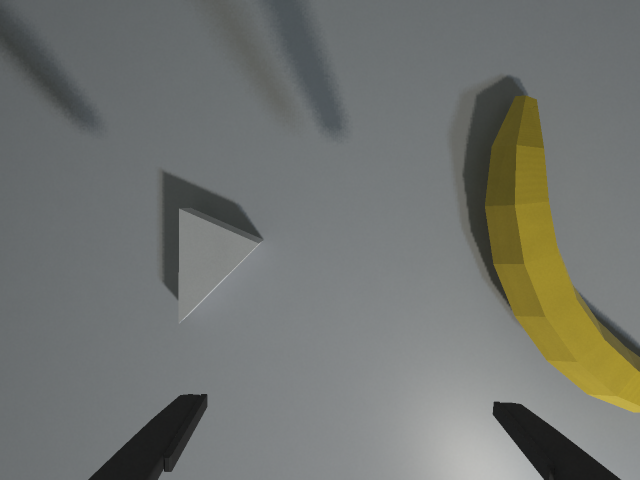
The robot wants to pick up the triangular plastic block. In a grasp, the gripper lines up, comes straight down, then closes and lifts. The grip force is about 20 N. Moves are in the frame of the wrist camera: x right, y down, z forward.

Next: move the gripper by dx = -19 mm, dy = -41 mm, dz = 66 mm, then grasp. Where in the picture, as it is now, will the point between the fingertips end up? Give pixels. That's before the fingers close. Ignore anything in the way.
[300, 257]

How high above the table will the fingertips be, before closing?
6 mm

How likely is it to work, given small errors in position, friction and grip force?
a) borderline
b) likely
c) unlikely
c
